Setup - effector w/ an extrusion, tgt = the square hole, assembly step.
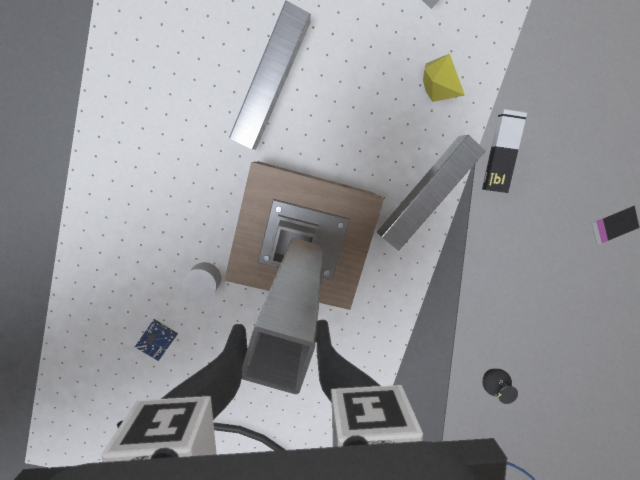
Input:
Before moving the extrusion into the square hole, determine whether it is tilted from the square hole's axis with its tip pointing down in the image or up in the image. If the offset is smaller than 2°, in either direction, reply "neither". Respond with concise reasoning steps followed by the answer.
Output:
Tip at (303, 257)
50 mm back along its center line: (294, 292)
If it were straight, that would be at (304, 286)
The difference has a component of 6.2 px down in the image
At about 2.1 px/mm, that's 6.2 / 2.1 = 3.0 mm
Its back end leans asin(3.0 / 50) = 3° that way, so its tip points up in the image
Answer: Up
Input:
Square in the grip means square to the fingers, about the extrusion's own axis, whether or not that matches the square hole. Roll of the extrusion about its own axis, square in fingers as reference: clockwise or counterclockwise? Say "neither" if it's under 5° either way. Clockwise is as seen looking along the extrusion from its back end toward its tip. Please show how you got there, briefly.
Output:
Across its tip, its midline runs from (287, 252) to (319, 262)
Square in the fingers, that would run from (286, 257) to (320, 257)
So it's rolled about 19° clockwise
Answer: Clockwise
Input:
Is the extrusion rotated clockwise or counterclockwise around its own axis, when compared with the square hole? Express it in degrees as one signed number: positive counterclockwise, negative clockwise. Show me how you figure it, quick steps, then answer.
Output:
Across its tip, its midline runs from (287, 252) to (319, 262)
Matched to the square hole, that would run from (286, 253) to (320, 262)
So it's rolled about 2° clockwise
Answer: -2
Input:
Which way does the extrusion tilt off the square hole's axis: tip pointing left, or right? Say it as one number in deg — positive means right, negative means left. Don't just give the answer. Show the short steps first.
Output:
Tip at (303, 257)
50 mm back along its center line: (294, 292)
If it were straight, that would be at (304, 286)
The difference has a component of 10.4 px left
At about 2.22 px/mm, that's 10.4 / 2.22 = 4.7 mm
Its back end leans asin(4.7 / 50) = 5° that way, so its tip points right
Answer: 5
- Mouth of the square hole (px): (292, 249)
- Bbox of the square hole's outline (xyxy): [272, 229, 313, 268]
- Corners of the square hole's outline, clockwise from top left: (280, 229), (313, 237), (304, 268), (272, 260)
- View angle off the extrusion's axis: 19°
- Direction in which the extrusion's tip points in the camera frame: [0.04, -0.27, 0.96]
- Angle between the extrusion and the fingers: 6°
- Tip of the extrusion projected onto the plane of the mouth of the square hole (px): (303, 250)
